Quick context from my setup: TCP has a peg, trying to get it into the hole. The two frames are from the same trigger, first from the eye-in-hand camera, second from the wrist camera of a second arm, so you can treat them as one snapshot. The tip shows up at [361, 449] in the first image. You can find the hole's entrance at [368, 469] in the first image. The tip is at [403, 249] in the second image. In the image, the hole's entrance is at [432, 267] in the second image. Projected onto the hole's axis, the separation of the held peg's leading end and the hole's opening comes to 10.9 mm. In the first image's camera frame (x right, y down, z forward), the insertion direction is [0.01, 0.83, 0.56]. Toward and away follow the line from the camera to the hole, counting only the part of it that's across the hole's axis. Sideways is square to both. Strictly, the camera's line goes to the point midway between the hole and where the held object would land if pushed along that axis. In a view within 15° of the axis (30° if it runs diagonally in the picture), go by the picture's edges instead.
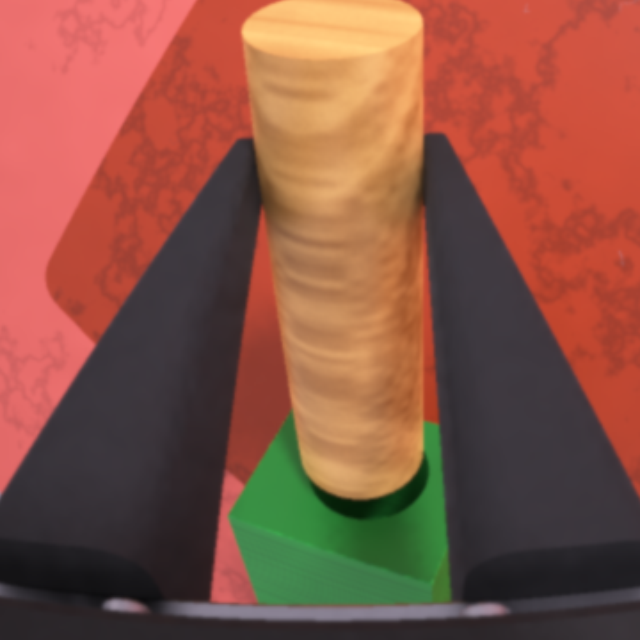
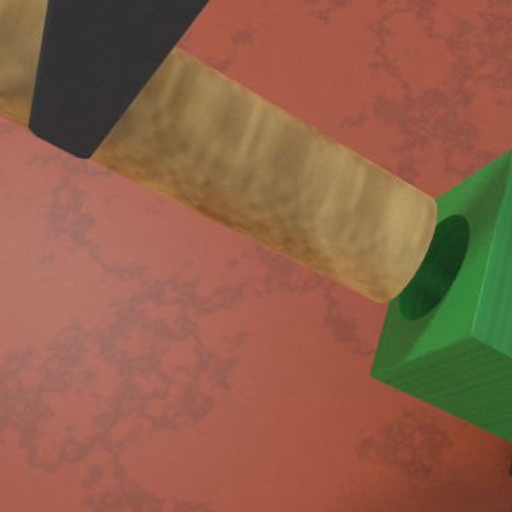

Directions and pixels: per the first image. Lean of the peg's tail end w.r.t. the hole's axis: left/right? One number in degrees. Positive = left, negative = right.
0
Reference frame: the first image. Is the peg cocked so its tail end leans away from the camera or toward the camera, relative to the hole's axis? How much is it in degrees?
2° away
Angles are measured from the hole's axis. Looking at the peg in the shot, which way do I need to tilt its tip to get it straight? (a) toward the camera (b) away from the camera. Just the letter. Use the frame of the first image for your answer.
b
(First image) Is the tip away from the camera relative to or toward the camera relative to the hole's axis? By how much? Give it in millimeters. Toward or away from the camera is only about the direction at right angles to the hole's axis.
1.1 mm toward
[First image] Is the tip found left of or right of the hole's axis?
left
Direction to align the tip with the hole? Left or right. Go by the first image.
right
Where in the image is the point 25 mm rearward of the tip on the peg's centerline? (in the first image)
[356, 384]
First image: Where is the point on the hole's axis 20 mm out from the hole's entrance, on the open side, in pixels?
[364, 424]
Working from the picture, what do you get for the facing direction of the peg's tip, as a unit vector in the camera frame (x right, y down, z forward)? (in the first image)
[0.01, 0.84, 0.54]
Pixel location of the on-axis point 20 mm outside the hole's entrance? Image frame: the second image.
[372, 233]
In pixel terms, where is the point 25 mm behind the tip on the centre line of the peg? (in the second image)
[321, 205]
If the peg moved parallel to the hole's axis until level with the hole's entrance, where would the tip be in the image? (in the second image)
[435, 268]
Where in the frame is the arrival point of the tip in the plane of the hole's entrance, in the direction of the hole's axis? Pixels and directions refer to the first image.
[363, 473]
